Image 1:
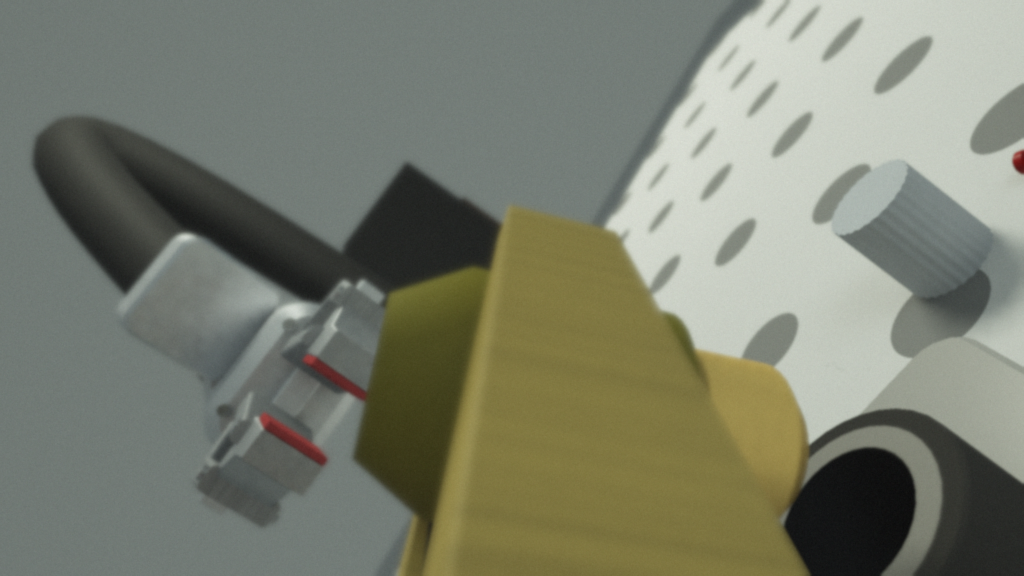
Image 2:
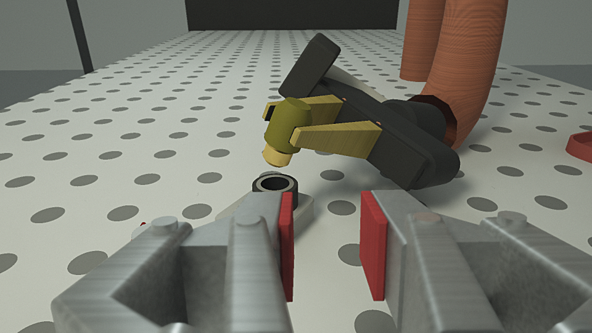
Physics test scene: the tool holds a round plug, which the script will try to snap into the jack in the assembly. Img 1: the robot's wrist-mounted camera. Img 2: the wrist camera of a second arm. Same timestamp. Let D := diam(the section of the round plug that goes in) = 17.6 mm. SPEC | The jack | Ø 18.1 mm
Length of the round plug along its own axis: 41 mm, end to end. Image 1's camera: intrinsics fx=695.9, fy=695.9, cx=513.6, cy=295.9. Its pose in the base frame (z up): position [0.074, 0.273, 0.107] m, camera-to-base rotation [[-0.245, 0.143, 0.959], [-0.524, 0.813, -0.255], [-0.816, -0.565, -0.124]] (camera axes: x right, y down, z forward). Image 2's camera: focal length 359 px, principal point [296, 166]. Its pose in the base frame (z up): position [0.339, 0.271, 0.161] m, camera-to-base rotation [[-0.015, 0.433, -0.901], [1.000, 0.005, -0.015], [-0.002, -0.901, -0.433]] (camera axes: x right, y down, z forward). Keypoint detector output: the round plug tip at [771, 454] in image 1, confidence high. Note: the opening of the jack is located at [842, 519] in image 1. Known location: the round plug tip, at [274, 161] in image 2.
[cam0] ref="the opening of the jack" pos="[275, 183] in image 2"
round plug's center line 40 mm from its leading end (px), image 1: [377, 376]
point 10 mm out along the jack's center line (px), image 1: [771, 470]
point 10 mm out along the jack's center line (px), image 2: [274, 169]
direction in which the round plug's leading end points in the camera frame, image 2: [-0.37, 0.82, 0.45]
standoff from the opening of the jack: 13.2 mm
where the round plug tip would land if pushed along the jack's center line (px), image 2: [274, 180]
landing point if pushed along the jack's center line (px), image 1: [869, 522]

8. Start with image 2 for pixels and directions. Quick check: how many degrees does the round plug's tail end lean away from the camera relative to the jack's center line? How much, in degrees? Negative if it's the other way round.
-4

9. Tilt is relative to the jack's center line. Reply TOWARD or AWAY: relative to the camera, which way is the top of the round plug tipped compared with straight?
TOWARD

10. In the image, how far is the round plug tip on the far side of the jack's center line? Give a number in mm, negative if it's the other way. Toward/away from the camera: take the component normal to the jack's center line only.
3.7

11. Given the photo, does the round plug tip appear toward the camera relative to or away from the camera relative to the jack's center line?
away

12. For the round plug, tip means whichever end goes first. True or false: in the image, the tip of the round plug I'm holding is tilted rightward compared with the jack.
False

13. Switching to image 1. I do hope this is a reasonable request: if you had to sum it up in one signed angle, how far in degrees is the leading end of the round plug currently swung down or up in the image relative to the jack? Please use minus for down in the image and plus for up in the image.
+22°

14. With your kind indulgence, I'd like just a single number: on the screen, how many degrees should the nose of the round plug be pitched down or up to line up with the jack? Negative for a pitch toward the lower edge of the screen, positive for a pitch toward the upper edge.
-22°

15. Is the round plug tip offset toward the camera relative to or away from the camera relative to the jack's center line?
toward

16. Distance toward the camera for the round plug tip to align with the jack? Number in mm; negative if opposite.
-3.5

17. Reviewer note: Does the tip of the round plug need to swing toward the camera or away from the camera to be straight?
The tip needs to swing 4° toward the camera.

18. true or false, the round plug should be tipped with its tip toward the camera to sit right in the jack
true
